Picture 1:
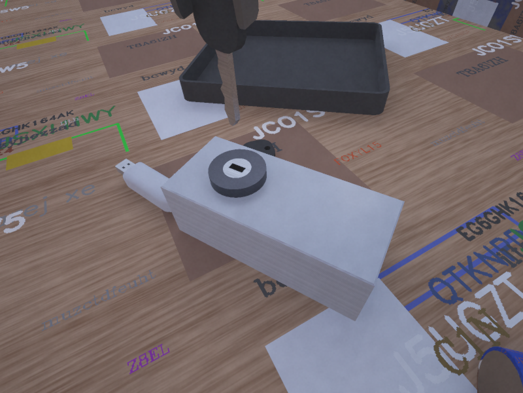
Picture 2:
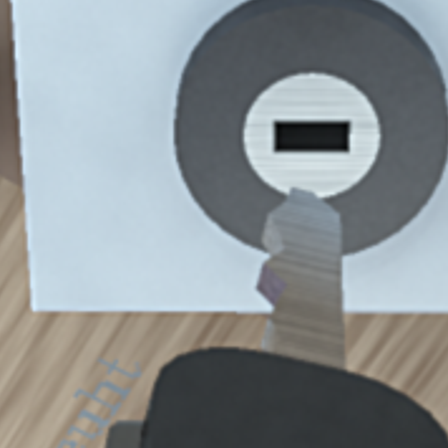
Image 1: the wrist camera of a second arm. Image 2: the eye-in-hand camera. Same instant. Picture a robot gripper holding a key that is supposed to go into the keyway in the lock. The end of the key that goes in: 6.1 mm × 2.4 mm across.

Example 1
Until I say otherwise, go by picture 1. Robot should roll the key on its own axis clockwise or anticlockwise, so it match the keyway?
anticlockwise
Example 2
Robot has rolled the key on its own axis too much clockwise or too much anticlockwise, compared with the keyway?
clockwise
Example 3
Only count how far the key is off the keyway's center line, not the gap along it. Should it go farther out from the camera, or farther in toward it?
Farther in toward the camera, 3 mm.
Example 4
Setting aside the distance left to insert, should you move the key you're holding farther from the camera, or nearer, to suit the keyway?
Nearer
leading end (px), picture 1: (233, 123)
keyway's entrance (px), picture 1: (237, 167)
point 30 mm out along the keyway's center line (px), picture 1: (227, 104)
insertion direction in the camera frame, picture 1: [0.05, 0.66, 0.75]
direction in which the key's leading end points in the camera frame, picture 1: [0.05, 0.66, 0.75]
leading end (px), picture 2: (298, 202)
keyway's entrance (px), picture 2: (311, 136)
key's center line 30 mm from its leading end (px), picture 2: (298, 400)
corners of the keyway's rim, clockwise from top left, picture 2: (273, 120), (350, 120), (350, 152), (273, 152)
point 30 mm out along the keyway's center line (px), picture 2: (313, 299)
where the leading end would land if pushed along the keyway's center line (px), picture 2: (299, 103)
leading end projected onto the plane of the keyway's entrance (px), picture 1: (239, 162)
